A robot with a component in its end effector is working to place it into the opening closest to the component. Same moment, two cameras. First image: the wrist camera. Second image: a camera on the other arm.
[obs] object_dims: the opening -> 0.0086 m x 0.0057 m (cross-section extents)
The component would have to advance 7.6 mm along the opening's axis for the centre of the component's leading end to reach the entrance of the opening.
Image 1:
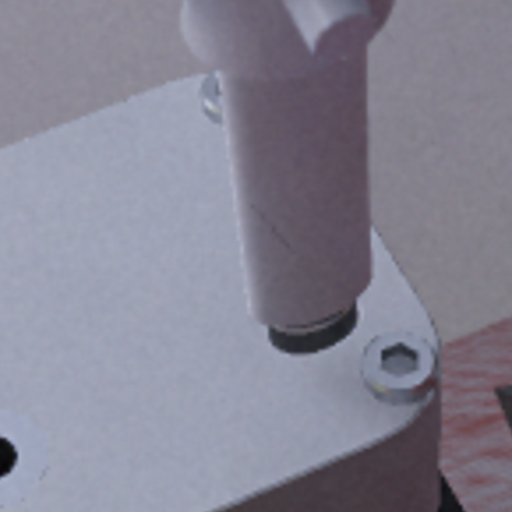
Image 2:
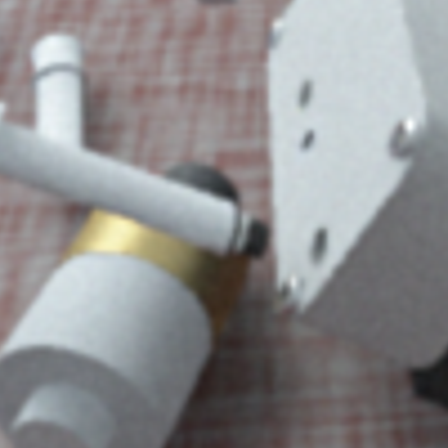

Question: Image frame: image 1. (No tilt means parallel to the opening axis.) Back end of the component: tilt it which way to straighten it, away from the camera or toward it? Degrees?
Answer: Away from the camera, 5°
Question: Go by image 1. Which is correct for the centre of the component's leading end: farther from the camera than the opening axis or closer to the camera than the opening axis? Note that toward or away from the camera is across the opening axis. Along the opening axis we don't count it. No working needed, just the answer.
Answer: closer
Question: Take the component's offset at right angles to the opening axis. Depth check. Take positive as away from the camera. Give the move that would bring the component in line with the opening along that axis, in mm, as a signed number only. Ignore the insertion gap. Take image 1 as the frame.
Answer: +5
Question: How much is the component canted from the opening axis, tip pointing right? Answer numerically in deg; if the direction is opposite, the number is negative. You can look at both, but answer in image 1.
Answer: 0
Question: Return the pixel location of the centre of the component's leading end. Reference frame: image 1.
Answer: [313, 326]
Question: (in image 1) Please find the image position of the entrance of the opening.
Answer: [316, 322]
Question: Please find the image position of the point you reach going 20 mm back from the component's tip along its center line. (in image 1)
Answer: [304, 209]
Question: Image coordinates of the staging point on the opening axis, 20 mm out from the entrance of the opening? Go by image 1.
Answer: [308, 194]
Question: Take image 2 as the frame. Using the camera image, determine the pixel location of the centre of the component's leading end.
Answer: [264, 242]
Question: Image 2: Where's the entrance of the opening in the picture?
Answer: [318, 247]
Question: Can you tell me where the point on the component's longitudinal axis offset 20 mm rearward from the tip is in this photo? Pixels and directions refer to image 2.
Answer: [153, 202]
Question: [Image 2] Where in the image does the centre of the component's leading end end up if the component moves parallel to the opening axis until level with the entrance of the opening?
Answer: [303, 258]
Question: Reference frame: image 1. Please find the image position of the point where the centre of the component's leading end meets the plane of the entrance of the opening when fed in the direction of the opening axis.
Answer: [316, 371]
